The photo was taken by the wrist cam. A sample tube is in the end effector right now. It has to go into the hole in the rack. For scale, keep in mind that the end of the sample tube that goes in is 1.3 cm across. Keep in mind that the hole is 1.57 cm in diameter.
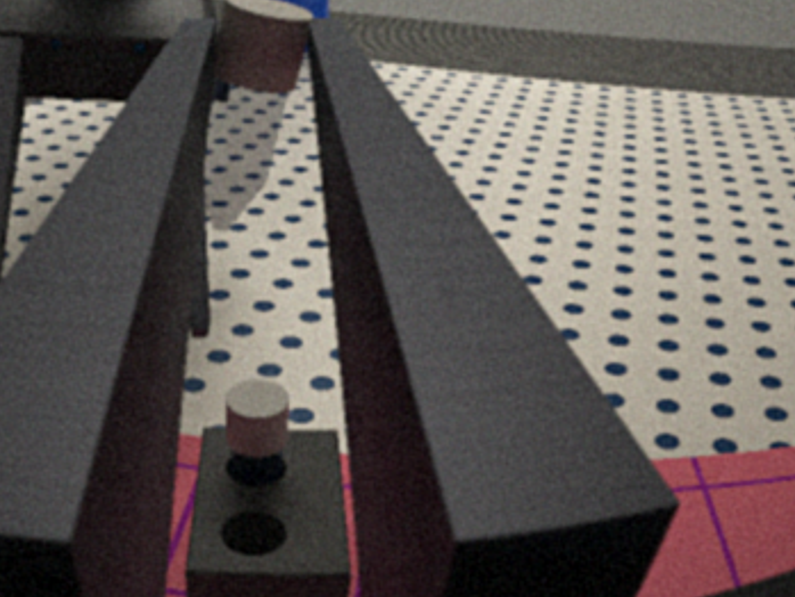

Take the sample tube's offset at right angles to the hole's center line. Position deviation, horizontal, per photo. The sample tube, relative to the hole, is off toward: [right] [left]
Left
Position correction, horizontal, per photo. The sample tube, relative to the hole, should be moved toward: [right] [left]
Right
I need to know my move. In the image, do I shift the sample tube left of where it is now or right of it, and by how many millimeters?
Right of it, 7 mm
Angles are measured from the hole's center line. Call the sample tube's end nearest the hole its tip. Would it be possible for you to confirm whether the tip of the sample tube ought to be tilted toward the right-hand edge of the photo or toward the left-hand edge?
It ought to be tilted toward the right-hand edge.
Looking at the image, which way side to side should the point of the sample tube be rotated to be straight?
Right
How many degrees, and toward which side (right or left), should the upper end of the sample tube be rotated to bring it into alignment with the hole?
11° to the left
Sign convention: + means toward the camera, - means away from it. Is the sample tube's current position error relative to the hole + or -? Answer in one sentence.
The error is +.
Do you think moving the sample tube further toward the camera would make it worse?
Yes
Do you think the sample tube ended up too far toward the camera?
Yes
